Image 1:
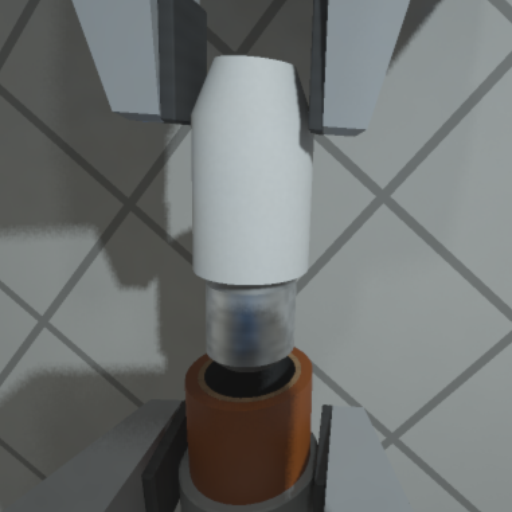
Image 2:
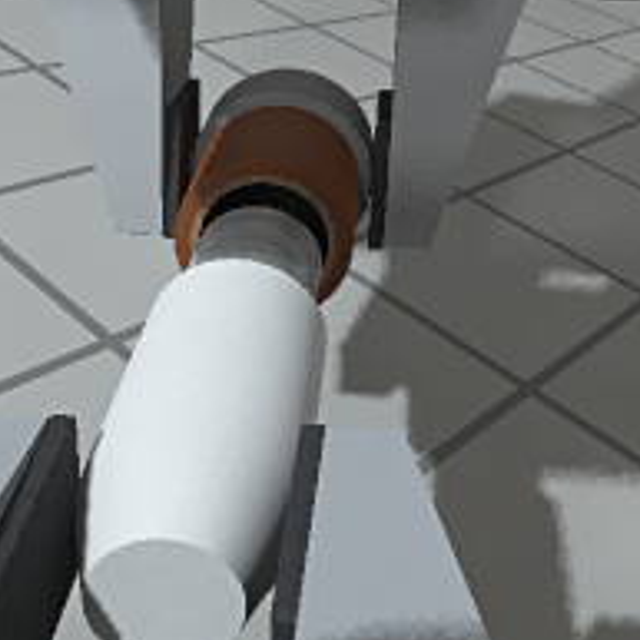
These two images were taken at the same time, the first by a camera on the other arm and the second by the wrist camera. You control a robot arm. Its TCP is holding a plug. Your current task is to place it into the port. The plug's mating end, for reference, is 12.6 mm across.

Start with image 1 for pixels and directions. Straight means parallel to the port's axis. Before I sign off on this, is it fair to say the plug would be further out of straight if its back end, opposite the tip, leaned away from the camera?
Yes
